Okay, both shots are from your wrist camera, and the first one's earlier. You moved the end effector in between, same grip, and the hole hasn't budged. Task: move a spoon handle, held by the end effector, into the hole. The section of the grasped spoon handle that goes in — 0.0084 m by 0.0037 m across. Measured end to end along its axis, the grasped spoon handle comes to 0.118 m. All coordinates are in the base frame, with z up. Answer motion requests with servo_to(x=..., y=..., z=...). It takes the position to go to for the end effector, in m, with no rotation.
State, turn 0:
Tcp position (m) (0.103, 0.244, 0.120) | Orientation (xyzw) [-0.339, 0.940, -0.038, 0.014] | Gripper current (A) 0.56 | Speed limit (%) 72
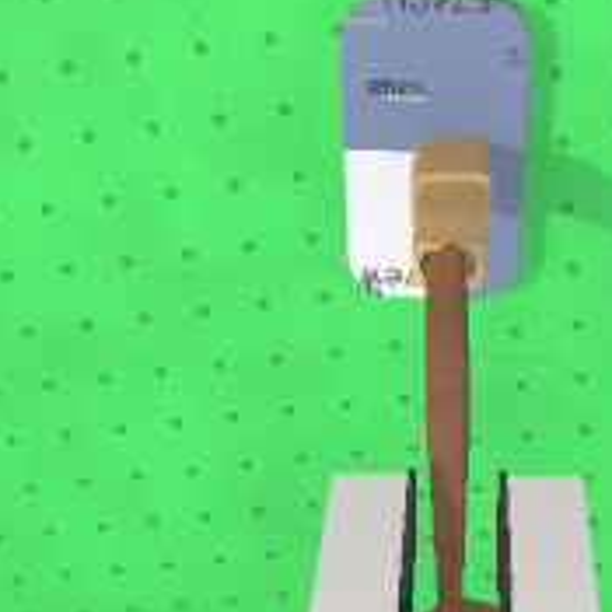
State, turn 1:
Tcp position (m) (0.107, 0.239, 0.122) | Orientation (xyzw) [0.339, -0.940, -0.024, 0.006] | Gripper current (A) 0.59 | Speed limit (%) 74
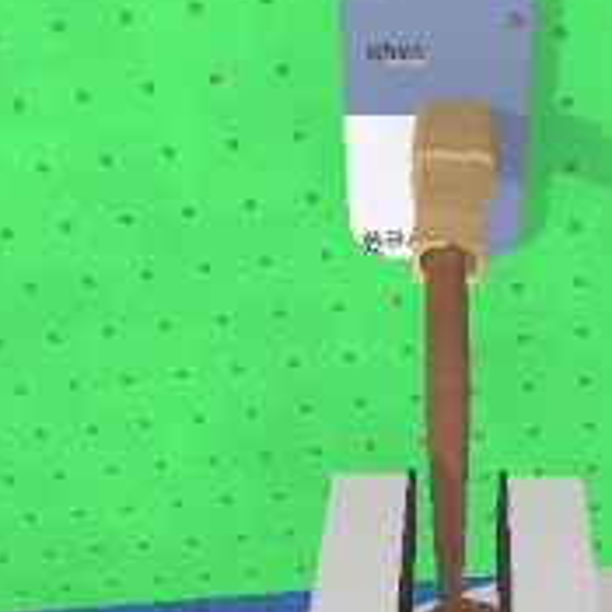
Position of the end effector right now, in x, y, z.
(0.107, 0.239, 0.122)
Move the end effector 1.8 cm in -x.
servo_to(x=0.089, y=0.239, z=0.122)
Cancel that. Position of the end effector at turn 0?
(0.103, 0.244, 0.120)
